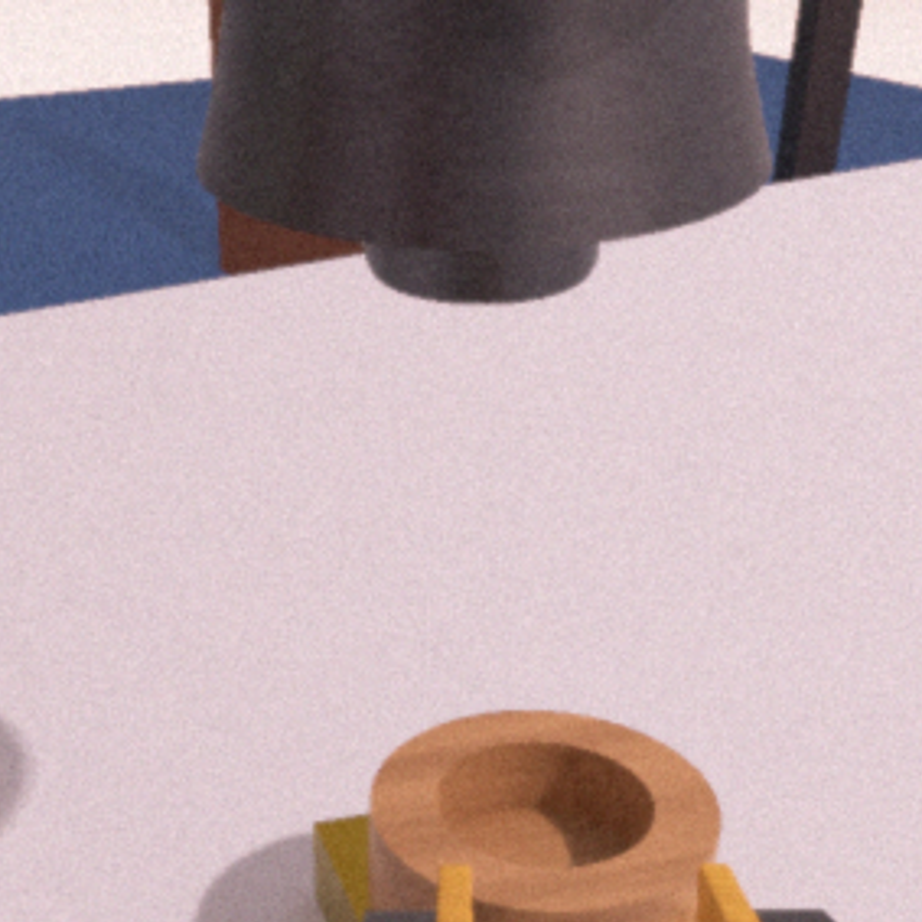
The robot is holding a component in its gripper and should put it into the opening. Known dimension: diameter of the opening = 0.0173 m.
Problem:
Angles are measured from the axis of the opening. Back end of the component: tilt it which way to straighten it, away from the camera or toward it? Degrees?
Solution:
Away from the camera, 4°

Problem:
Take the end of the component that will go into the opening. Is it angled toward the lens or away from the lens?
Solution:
Away from the lens

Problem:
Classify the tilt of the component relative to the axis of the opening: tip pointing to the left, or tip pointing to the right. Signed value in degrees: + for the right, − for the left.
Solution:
+2

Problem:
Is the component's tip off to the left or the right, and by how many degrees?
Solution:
The right, 2°

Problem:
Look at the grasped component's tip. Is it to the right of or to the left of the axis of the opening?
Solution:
left

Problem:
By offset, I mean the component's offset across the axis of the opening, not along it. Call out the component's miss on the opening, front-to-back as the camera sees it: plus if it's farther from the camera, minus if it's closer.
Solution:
+2.2 mm
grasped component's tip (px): (481, 264)
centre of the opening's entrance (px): (544, 801)
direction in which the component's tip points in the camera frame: [0.01, 0.79, 0.61]
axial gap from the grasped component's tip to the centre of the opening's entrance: 40.5 mm
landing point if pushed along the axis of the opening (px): (457, 779)
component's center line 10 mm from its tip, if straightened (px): (489, 99)
